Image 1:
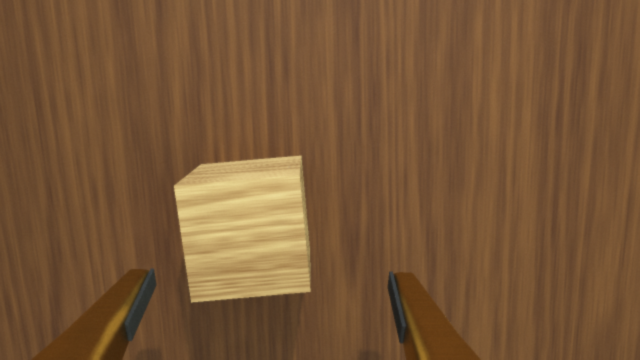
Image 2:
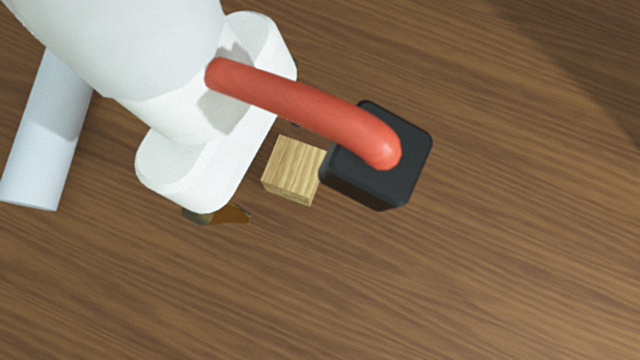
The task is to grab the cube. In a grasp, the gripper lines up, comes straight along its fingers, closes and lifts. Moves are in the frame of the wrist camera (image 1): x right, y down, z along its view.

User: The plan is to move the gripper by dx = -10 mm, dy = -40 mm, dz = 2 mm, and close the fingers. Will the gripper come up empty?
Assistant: Yes.
